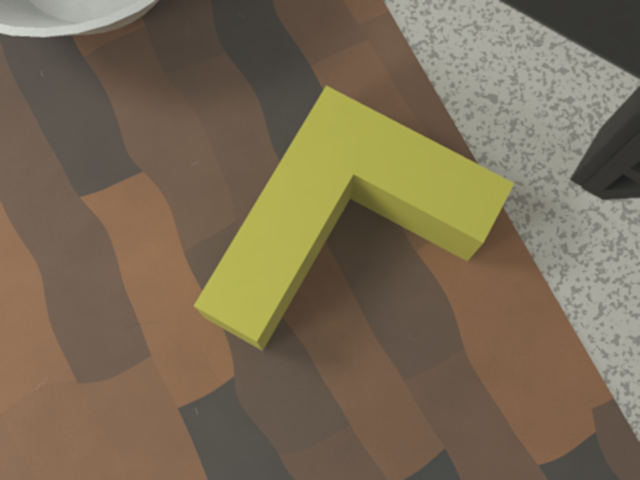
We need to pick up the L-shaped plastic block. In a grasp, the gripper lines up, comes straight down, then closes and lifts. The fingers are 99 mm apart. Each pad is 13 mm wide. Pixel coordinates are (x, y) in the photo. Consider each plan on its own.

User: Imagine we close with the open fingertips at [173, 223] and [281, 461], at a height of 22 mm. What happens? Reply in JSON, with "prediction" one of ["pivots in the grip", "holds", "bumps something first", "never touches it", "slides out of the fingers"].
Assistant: {"prediction": "slides out of the fingers"}

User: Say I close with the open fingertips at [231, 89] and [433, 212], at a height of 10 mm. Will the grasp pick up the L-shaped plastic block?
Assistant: No

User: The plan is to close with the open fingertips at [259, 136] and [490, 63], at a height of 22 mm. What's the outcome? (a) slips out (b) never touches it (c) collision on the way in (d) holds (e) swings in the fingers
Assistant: a

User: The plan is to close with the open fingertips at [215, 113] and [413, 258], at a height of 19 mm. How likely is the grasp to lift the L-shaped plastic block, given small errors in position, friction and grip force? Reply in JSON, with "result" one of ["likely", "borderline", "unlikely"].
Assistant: {"result": "likely"}

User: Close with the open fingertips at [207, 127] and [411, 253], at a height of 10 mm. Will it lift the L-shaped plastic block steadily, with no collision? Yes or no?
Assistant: Yes

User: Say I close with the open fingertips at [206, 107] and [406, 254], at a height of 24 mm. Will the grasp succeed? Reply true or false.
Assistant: true

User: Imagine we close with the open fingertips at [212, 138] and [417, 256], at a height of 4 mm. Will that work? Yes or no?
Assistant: Yes

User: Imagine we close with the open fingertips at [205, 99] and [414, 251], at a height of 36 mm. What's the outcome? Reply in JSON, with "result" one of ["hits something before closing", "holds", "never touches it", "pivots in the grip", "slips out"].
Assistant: {"result": "never touches it"}

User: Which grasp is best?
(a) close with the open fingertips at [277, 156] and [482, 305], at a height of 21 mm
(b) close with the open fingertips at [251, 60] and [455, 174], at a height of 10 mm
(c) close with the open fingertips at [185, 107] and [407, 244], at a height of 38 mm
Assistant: (a)

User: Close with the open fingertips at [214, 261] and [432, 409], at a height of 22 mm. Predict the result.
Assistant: It swings in the fingers, since they grip too far from its center of mass.
